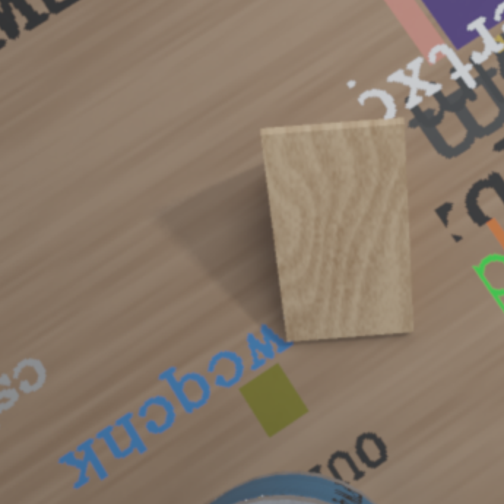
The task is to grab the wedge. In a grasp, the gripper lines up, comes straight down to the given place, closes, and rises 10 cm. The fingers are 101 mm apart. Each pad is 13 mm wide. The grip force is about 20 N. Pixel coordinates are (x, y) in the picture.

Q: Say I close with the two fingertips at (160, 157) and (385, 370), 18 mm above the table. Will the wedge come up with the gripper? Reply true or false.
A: false
